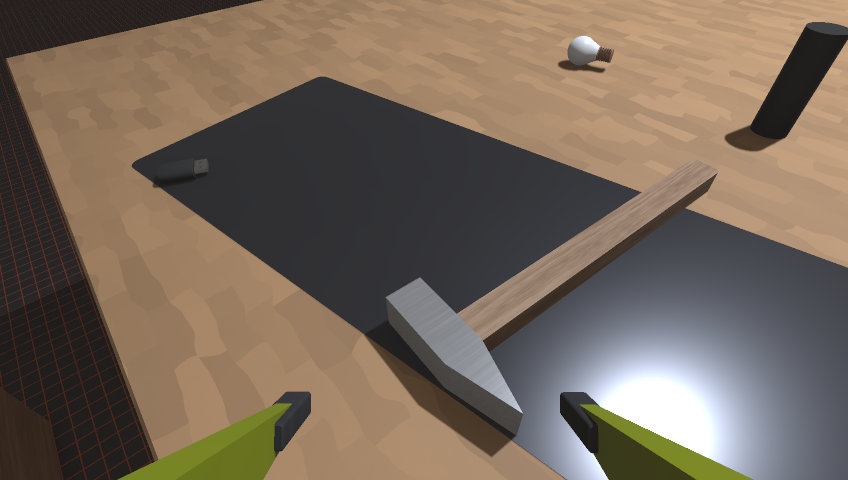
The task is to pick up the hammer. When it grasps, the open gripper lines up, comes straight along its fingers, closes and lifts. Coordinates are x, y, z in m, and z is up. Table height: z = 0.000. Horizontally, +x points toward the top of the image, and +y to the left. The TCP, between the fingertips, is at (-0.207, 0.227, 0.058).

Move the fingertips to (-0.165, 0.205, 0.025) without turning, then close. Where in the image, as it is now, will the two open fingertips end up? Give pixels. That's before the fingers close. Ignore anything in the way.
(391, 344) and (573, 344)

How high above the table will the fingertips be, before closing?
0.025 m

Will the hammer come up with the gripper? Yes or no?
No
